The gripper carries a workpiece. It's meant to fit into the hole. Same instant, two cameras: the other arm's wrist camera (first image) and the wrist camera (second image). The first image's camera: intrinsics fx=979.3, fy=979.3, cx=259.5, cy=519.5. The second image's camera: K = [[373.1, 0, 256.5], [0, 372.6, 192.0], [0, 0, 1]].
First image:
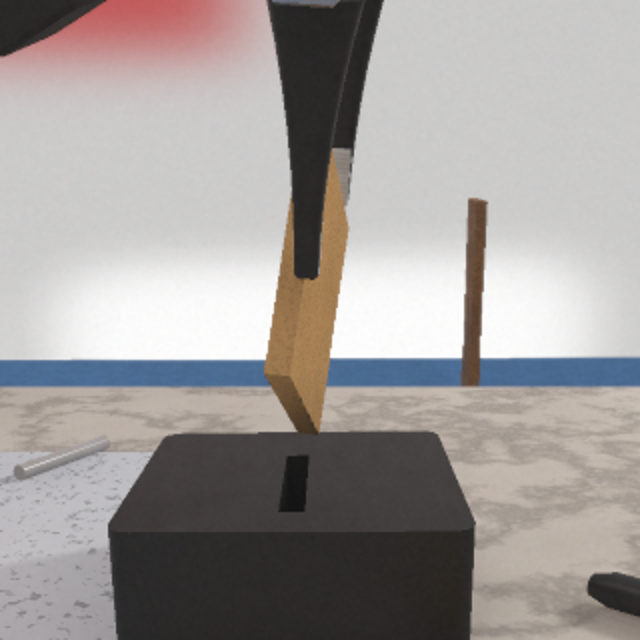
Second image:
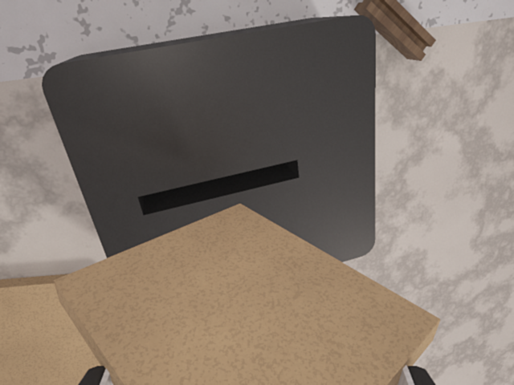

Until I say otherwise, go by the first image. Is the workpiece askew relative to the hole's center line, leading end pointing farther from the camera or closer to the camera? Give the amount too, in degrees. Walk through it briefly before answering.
If it were straight, the workpiece would be seen about 78° from end-on
It's seen about 105° from end-on
Its rear end leans 105 - 78 = 27° farther from the camera, so its leading end points closer to the camera
Answer: Closer, 27°

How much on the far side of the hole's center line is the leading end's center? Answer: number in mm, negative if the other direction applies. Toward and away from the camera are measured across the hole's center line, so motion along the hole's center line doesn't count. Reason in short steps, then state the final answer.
The first image: leading end at (294, 407), hole at (295, 480)
The second image: leading end at (163, 244), hole at (222, 186)
Let g be the gap along the axis, d the offset away from the first image's camera, and s the offset to the right in the first image
s ≈ 0.0 mm
In the first image it looks 21.0 mm out along the axis: 0.96 g + 0.29 d = 21.0
In the second image it looks -23.5 mm across the axis (right is positive): 0.98 d - 0.19 s = -23.5
Solving: g = 29.1 mm, d = -24.0 mm
Answer: -24.0

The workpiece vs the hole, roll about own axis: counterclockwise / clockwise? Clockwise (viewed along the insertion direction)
Clockwise

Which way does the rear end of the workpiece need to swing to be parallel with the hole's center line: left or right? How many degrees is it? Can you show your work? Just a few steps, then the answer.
Leading end at (294, 407)
50 mm back along its center line: (318, 243)
If it were straight, that would be at (290, 226)
The difference has a component of 28.4 px right
At about 3.55 px/mm, that's 28.4 / 3.55 = 8.0 mm
Its rear end leans asin(8.0 / 50) = 9° that way, so its leading end points left
Answer: Left, 9°
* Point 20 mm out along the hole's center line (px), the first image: (294, 419)
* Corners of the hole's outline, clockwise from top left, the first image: (286, 455), (309, 455), (304, 511), (278, 511)
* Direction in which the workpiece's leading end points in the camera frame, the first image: [-0.15, 0.98, -0.14]
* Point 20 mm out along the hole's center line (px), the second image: (233, 209)
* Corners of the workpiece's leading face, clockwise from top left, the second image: (53, 279), (239, 203), (239, 220), (58, 301)
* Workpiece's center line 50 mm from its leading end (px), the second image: (285, 348)
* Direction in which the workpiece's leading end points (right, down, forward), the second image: [-0.69, -0.36, 0.63]
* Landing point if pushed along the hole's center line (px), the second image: (160, 204)
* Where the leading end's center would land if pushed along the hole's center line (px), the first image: (295, 504)
